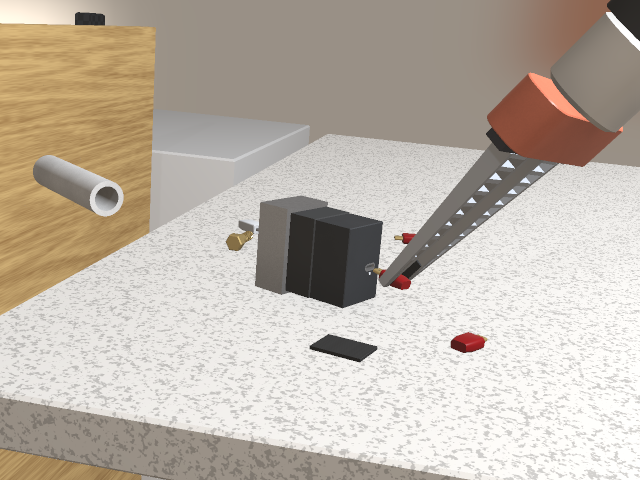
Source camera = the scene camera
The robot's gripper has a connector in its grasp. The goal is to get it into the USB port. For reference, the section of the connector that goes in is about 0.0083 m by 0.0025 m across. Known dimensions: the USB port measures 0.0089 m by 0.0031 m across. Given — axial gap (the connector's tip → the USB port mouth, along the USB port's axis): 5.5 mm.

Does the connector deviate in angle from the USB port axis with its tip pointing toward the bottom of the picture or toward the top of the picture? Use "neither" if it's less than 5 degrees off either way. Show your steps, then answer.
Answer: Tip at [376, 269]
20 mm back along its center line: [400, 282]
If it were straight, that would be at [401, 277]
The difference has a component of 5.3 px toward the bottom of the picture
At about 1.56 px/mm, that's 5.3 / 1.56 = 3.4 mm
Its back end leans asin(3.4 / 20) = 10° that way, so its tip points toward the top of the picture
So: Up

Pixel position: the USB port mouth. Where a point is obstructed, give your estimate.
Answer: [369, 267]

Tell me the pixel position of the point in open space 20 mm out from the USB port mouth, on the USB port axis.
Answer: [395, 274]

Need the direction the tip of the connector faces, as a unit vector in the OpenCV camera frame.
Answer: [-0.75, -0.39, 0.54]

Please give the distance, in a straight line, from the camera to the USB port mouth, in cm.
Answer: 57.3 cm

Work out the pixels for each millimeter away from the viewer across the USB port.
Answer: 0.8

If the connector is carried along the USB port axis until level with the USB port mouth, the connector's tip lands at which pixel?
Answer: [369, 268]
